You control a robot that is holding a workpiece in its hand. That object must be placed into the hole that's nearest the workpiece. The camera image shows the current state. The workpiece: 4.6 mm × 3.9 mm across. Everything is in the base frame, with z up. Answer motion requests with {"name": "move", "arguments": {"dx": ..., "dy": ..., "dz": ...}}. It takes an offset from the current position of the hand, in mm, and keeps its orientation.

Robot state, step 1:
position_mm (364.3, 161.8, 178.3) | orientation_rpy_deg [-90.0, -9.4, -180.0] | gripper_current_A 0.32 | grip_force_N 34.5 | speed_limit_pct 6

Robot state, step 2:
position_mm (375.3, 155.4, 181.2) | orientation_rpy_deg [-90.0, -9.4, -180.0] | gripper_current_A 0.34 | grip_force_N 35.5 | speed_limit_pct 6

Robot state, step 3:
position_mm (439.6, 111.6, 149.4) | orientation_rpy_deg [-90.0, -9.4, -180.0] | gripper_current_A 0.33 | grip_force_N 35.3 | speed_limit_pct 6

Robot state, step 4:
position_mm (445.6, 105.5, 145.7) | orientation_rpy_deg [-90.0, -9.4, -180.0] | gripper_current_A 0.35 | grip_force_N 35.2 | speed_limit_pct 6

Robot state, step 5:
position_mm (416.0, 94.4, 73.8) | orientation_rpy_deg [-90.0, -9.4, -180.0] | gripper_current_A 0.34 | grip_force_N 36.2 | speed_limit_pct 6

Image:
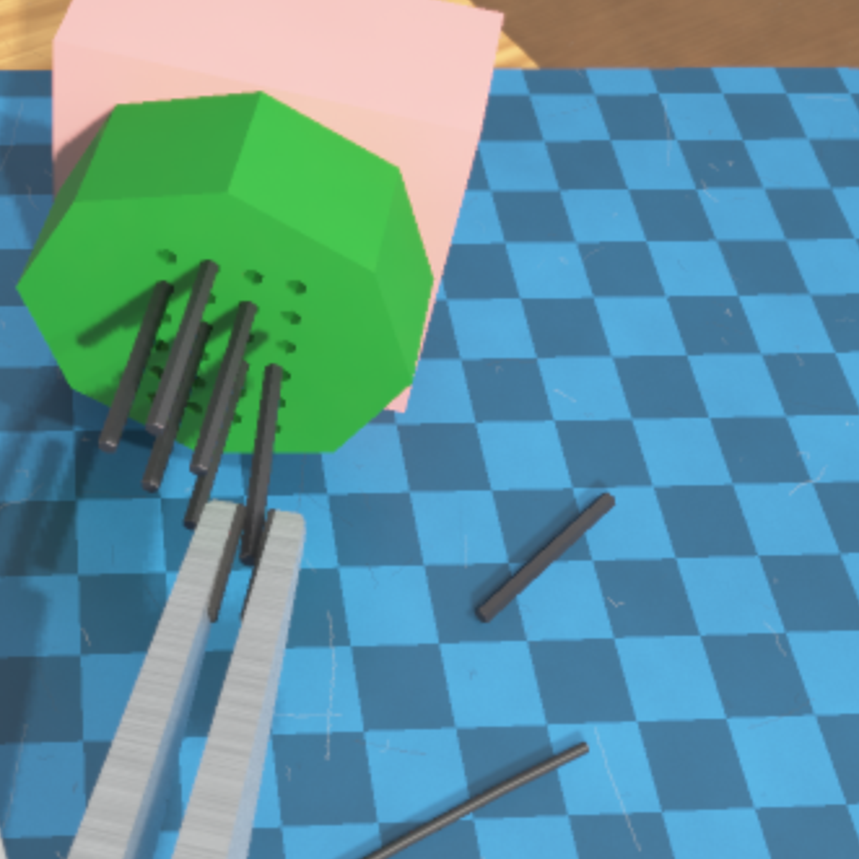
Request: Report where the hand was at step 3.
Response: (439.6, 111.6, 149.4)
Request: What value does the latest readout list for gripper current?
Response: 0.34 A
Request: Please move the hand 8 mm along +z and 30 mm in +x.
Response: {"name": "move", "arguments": {"dx": 30.0, "dy": 0.0, "dz": 8.0}}
